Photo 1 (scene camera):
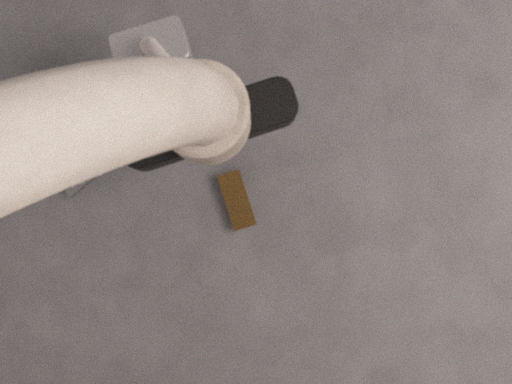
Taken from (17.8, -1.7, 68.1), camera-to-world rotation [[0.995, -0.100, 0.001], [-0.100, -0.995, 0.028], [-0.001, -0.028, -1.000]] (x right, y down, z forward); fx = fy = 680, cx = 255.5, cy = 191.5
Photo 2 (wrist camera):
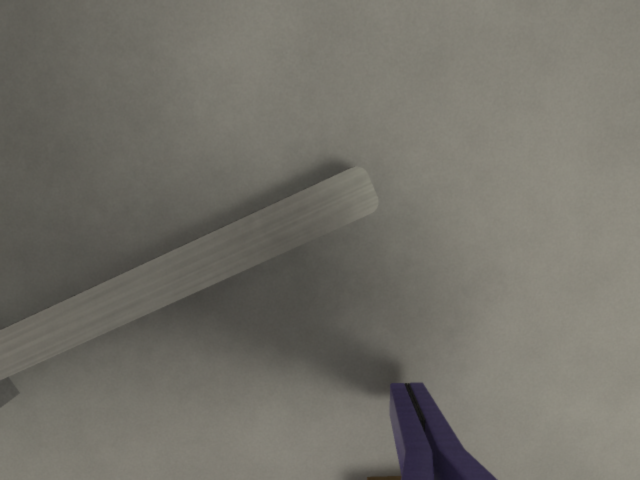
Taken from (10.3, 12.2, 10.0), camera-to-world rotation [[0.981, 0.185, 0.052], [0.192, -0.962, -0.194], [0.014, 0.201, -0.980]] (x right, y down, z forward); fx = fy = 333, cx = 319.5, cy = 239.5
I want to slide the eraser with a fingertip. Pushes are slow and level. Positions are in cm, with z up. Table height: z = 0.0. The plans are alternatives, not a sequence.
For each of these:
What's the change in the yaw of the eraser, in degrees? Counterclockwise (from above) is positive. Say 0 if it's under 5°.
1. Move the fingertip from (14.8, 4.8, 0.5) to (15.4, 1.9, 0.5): 0
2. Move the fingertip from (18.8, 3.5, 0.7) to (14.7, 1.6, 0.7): 35
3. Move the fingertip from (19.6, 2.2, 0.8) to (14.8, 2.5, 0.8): 31
